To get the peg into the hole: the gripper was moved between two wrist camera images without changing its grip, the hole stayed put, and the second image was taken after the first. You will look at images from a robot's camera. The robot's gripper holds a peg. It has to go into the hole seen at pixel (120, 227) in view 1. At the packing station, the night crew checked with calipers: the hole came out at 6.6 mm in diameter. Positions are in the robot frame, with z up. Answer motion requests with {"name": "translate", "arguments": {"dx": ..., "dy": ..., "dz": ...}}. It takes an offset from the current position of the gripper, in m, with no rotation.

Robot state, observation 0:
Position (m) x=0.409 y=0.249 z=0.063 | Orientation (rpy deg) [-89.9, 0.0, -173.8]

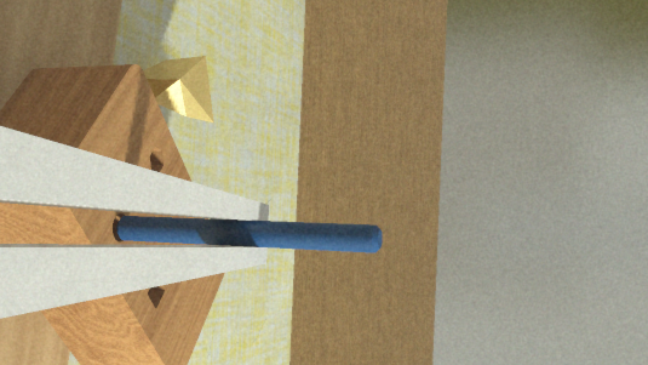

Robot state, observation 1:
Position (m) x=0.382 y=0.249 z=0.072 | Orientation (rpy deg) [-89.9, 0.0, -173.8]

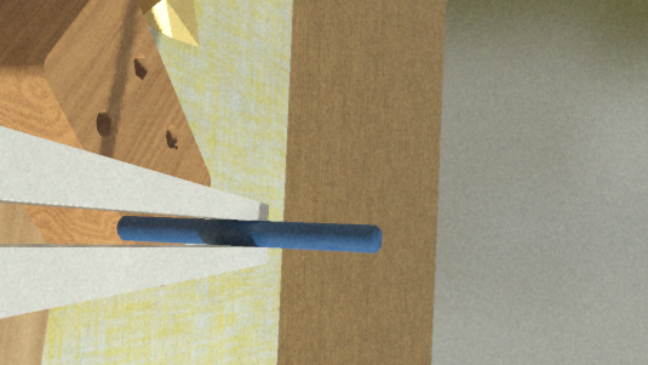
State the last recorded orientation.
[-89.9, 0.0, -173.8]
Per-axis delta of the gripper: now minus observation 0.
x=-0.027 y=0.000 z=0.009
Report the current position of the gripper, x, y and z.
x=0.382 y=0.249 z=0.072
